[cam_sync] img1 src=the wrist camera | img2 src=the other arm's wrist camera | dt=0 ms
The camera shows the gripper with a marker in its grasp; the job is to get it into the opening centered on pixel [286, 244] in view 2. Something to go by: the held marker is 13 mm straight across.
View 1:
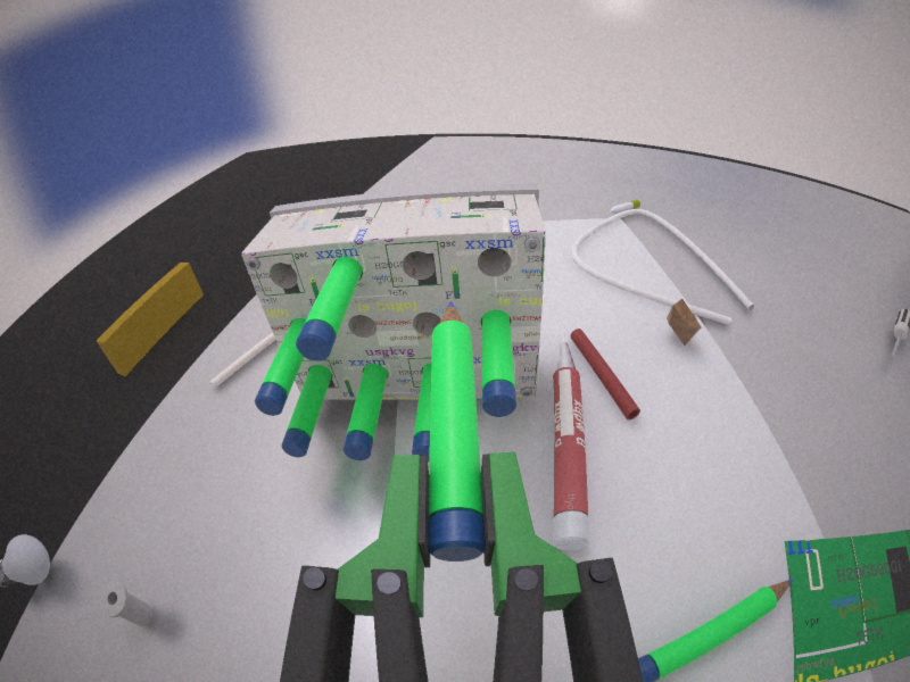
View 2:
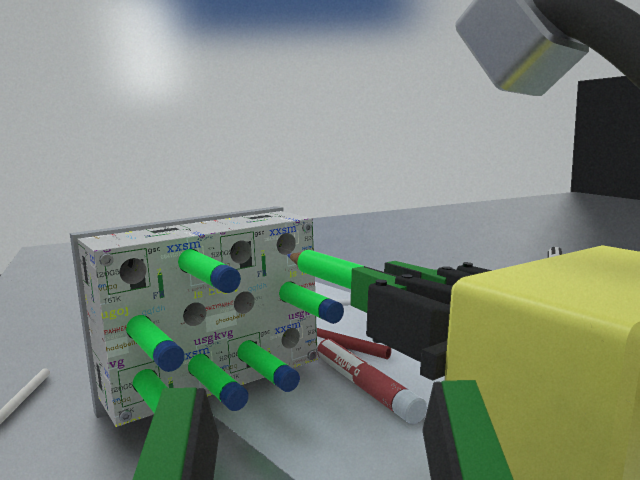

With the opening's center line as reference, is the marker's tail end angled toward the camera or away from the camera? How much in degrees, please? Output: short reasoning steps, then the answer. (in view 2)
If it were straight, the marker would be seen about 34° from end-on
It's seen about 37° from end-on
Its tail end leans 37 - 34 = 3° away from the camera, so its leading end points toward the camera
So: 3° away
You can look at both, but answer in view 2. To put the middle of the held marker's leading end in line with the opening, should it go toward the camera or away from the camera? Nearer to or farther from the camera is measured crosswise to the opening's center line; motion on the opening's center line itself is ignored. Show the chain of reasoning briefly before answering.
View 2: leading end at [288, 255], opening at [286, 244]
View 1: leading end at [450, 303], opening at [494, 262]
Let g be the gap along the axis, d the offset away from view 2's camera, and s the offset downward in view 2
s ≈ 6.1 mm
In view 2 it looks 2.9 mm out along the axis: 0.55 g + 0.84 d - 0.01 s = 2.9
In view 1 it looks -16.8 mm across the axis (right is positive): 0.9 d - 0.44 s = -16.8
Solving: g = 29.3 mm, d = -15.7 mm
So: away
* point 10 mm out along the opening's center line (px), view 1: [495, 275]
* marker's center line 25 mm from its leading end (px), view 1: [452, 349]
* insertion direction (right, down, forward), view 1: [0.04, -0.66, 0.75]
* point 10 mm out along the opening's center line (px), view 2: [294, 246]
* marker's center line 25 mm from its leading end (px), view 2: [314, 263]
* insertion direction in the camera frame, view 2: [-0.57, -0.15, 0.80]
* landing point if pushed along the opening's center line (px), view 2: [263, 246]
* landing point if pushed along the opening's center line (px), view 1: [454, 262]
